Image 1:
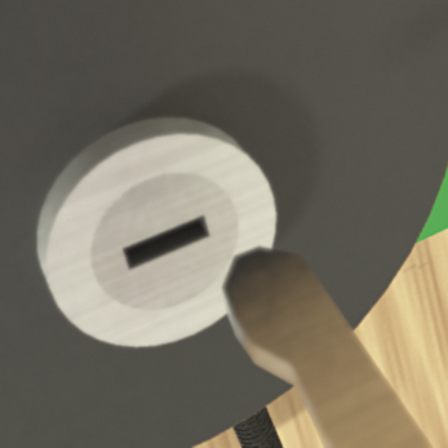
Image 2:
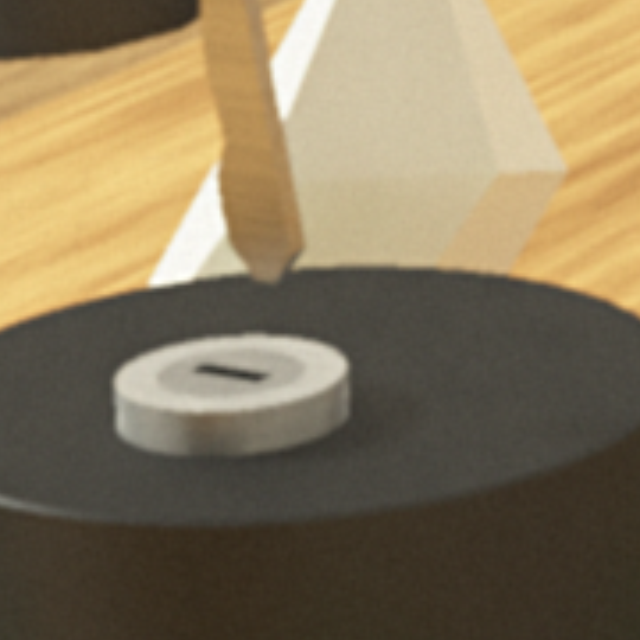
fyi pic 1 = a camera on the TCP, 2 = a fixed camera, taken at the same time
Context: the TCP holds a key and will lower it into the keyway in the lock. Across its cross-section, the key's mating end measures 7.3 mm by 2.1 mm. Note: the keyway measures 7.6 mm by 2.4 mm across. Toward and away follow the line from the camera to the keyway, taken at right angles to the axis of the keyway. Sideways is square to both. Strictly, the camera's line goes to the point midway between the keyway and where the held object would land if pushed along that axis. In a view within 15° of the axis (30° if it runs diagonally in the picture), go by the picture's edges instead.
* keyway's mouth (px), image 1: (166, 241)
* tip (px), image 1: (248, 260)
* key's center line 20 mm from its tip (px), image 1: (350, 425)
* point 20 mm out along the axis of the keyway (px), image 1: (240, 359)
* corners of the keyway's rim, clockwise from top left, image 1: (122, 248), (204, 214), (210, 235), (128, 270)
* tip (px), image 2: (271, 276)
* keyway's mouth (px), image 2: (230, 373)
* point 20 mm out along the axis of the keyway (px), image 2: (215, 160)
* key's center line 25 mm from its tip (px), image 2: (223, 19)
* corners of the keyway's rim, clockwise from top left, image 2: (188, 371), (204, 363), (273, 375), (257, 382)
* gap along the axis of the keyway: 9 mm
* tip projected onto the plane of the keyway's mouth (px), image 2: (279, 376)
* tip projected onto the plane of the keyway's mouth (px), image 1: (213, 212)
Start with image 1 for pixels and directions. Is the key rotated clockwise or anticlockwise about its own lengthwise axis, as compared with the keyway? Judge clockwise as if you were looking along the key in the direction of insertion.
clockwise
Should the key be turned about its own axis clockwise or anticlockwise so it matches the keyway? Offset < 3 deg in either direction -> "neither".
neither
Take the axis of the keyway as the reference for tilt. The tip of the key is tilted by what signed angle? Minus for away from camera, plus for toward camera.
+8.9°
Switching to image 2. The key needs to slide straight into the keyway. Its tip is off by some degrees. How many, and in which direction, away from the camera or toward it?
7.2 degrees, away from the camera.
